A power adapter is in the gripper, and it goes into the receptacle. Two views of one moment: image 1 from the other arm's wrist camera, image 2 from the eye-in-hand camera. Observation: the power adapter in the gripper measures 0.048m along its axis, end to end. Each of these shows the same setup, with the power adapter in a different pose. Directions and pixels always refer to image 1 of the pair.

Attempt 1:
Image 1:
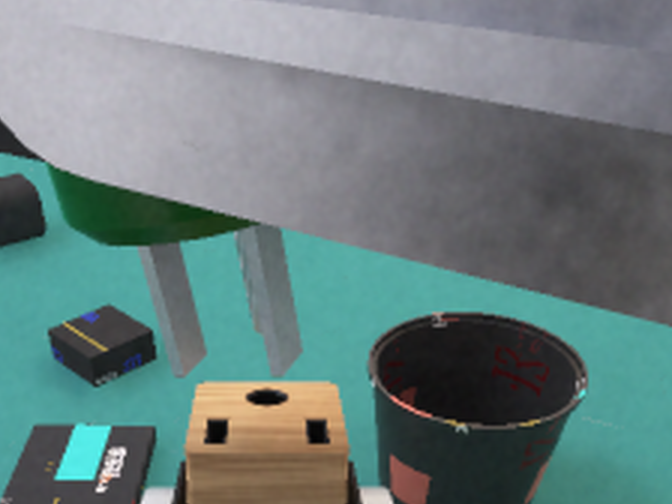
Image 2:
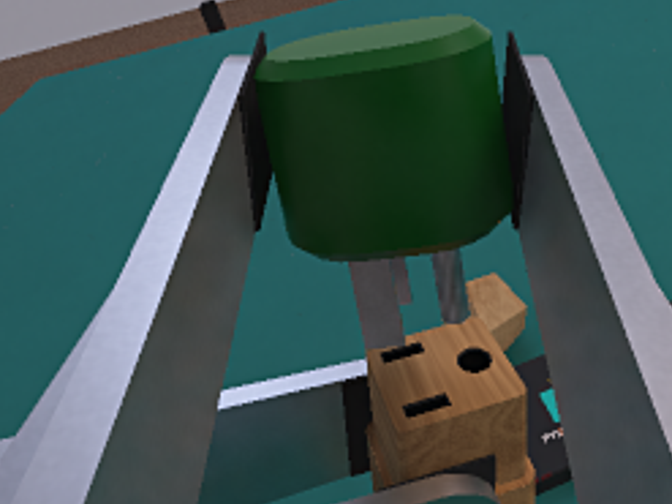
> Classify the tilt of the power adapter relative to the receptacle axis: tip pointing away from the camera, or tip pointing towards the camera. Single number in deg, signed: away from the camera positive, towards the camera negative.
2
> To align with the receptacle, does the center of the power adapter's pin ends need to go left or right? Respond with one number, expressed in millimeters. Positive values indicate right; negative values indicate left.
1
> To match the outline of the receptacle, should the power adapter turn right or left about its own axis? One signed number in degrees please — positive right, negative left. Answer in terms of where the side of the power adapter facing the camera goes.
23
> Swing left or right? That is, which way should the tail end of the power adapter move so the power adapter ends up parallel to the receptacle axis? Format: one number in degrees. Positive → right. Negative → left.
11
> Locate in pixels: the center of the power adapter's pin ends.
[255, 348]

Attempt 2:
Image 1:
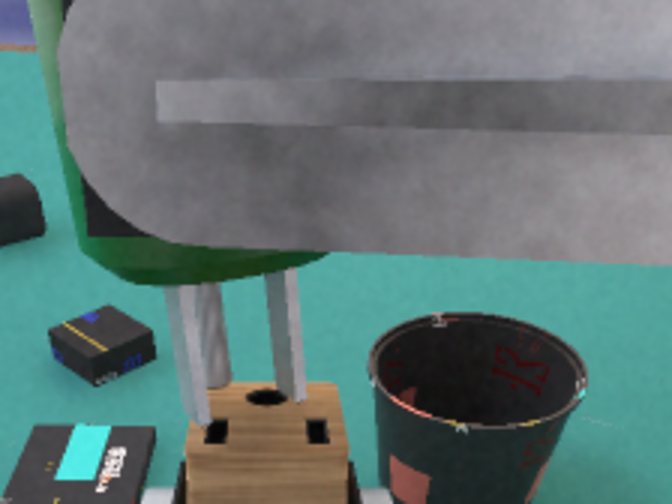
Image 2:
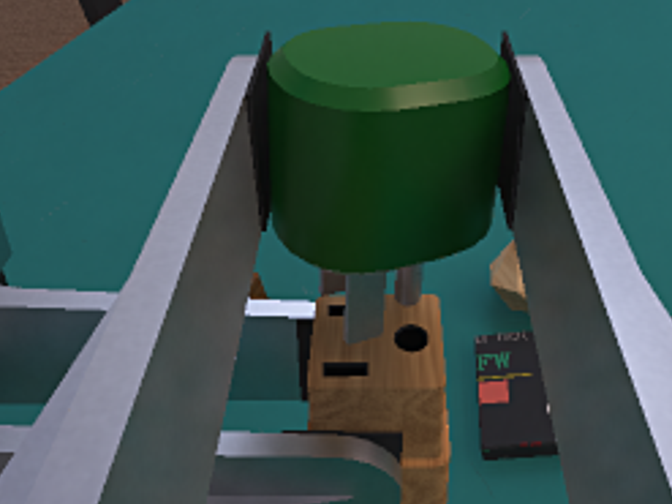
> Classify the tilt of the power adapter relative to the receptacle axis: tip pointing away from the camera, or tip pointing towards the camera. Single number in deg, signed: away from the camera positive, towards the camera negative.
-3
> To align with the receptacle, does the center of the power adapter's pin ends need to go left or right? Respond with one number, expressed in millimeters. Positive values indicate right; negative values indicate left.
5
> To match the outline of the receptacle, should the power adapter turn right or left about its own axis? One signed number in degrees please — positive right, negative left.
-23
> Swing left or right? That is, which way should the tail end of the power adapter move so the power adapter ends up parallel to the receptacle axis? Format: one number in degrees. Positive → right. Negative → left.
6
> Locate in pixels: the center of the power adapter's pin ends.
[230, 396]

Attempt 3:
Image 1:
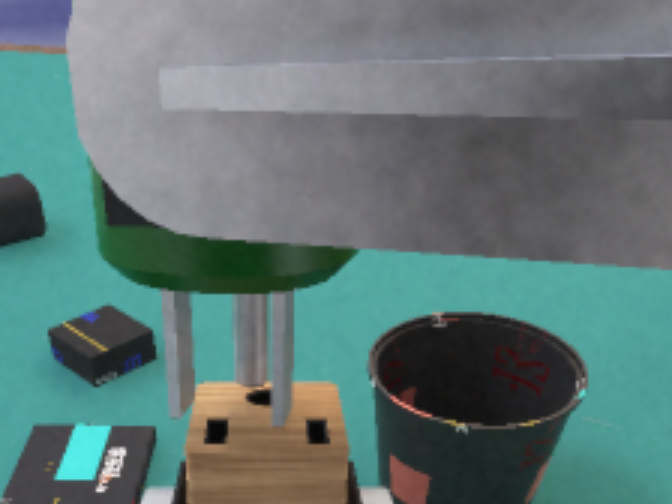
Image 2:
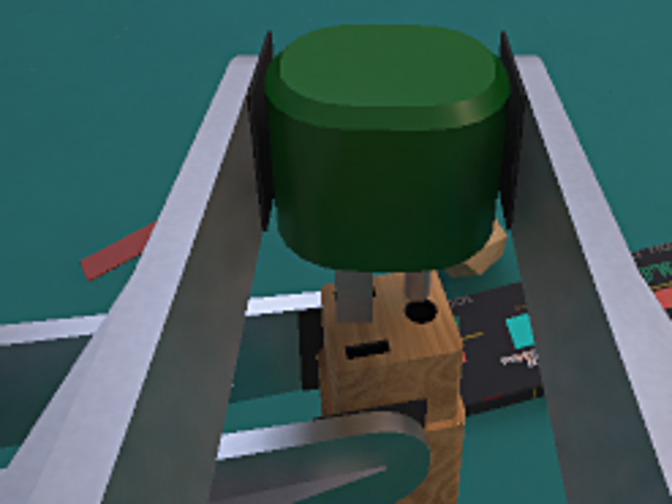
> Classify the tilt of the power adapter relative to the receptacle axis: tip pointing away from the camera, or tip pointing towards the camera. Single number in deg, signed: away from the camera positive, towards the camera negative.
-1
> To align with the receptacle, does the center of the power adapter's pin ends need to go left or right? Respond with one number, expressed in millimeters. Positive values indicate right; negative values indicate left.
3
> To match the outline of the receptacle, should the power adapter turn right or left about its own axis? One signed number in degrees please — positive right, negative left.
12
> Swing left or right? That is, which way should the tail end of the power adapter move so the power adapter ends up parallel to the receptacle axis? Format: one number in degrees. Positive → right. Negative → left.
0
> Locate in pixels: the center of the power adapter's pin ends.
[241, 399]

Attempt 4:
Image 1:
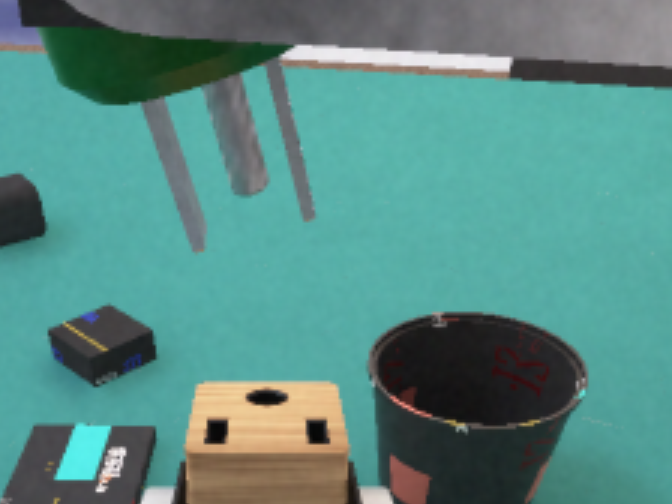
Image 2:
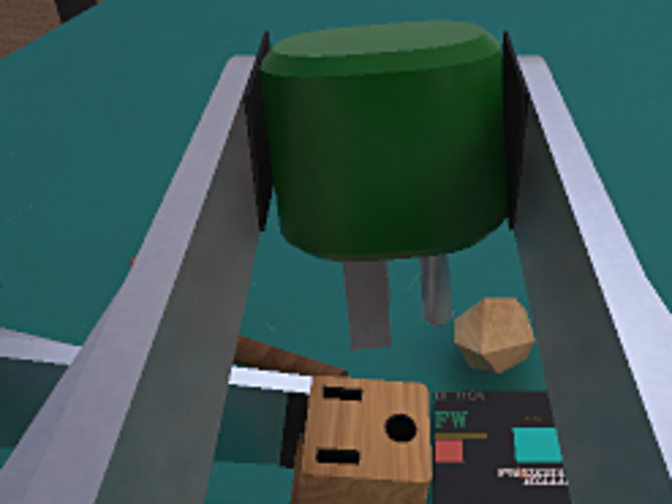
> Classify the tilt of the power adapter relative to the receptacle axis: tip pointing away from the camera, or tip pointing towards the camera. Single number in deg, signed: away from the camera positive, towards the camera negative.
12
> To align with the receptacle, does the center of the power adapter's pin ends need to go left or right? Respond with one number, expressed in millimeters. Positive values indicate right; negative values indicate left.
2
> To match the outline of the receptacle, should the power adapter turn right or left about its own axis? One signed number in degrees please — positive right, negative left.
0
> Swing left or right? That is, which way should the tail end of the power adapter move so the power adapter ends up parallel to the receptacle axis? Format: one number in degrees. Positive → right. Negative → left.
15
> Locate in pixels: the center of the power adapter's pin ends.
[253, 208]
